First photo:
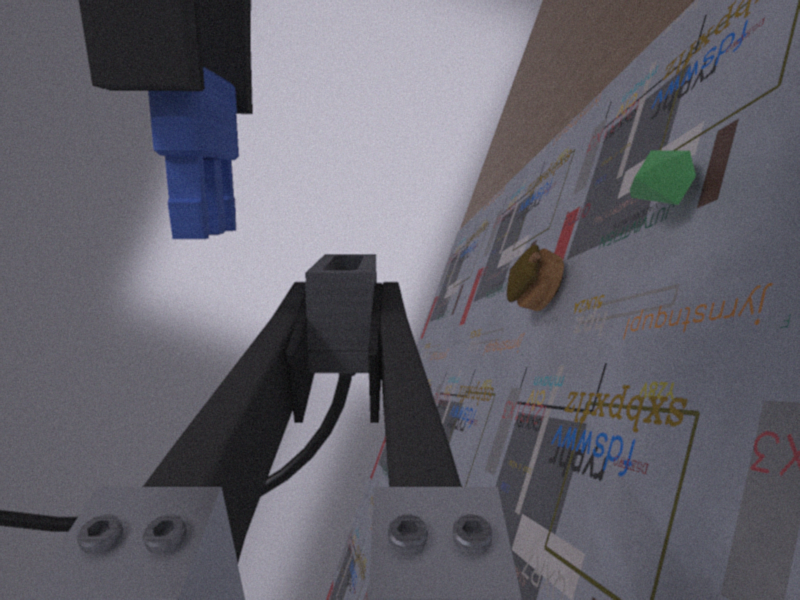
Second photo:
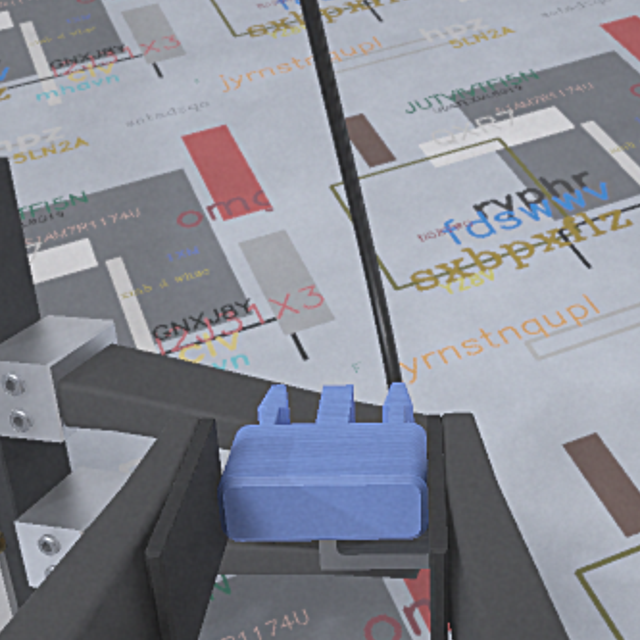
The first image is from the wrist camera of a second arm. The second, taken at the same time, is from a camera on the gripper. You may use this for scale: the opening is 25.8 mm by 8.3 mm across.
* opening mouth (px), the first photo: (344, 262)
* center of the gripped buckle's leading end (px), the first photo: (207, 234)
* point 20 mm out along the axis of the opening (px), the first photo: (343, 182)
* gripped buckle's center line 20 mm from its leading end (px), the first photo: (200, 146)
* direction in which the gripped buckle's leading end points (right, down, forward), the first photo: [0.00, 0.98, 0.22]
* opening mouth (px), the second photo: (403, 535)
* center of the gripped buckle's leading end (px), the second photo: (339, 404)
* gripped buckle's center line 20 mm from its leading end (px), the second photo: (331, 459)
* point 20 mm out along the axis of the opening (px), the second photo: (402, 597)
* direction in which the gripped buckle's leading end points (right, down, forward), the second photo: [0.01, -0.48, 0.88]
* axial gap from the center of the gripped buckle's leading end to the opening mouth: 0.8 cm
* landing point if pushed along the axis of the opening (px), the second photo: (342, 384)
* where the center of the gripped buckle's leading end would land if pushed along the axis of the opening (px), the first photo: (209, 268)

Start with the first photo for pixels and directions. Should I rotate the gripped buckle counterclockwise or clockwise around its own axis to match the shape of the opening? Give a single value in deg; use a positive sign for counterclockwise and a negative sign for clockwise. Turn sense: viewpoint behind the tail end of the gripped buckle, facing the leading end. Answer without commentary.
0

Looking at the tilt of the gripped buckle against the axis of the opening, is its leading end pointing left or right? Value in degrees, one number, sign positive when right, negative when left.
0

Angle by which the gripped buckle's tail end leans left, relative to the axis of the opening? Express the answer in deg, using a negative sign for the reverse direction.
0

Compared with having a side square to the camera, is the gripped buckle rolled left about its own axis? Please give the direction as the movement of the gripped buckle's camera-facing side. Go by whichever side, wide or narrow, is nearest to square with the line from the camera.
yes

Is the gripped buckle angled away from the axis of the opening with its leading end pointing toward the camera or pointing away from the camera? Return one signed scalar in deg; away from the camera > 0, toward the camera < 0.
0

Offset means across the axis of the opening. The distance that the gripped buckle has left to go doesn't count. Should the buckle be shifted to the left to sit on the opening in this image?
No

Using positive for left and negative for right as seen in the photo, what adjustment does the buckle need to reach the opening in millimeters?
-33 mm

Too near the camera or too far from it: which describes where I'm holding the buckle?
Too near the camera.

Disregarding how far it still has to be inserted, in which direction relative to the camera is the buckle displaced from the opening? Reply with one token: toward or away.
toward

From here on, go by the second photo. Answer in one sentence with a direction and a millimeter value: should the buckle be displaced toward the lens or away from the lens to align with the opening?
It should be displaced 30 mm away from the lens.

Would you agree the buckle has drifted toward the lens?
Yes
